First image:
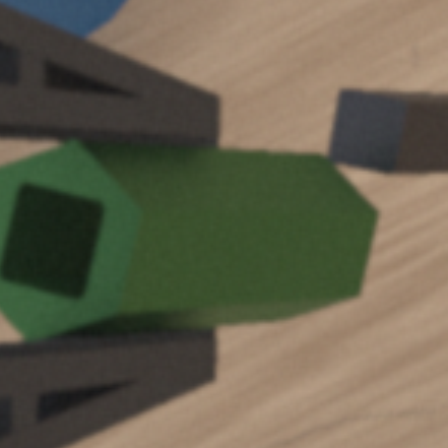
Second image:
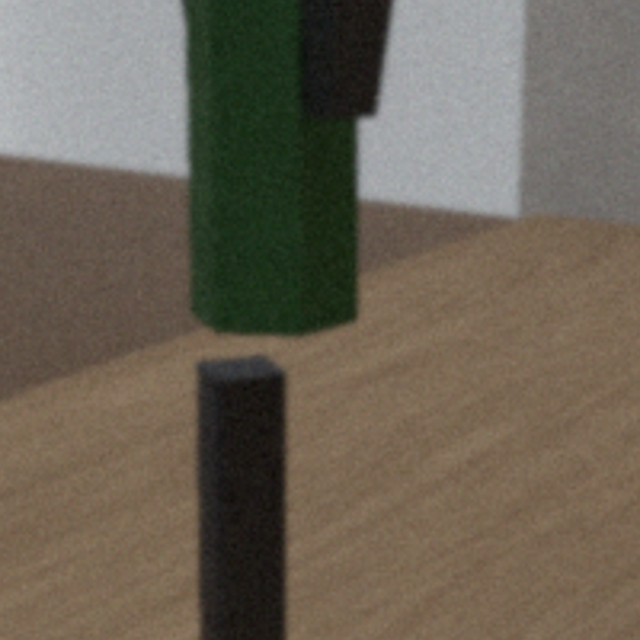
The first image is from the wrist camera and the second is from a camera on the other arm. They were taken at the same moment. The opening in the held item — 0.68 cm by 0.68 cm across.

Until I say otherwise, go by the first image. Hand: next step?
Turn the held item 2° anticlockwise, as seen from its back end. Move the held item 8 mm toward the top of the picture and 2 mm nearer to the camera. Then push it straight on.
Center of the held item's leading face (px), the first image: (305, 237)
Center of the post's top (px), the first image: (366, 131)
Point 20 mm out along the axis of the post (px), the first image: (226, 130)
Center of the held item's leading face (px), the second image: (273, 320)
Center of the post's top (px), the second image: (241, 367)
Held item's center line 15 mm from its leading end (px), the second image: (271, 134)
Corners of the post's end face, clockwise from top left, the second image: (194, 361), (263, 354), (288, 373), (217, 380)
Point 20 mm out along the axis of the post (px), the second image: (239, 134)
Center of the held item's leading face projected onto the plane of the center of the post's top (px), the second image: (273, 394)
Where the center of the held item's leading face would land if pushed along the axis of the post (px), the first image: (346, 234)
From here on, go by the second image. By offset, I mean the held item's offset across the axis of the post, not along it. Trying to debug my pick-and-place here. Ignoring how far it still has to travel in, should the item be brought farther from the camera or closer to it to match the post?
Farther
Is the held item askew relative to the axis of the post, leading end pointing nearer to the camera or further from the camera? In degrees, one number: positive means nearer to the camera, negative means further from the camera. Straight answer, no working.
2
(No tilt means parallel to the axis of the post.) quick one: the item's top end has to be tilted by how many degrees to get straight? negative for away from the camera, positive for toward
+2°
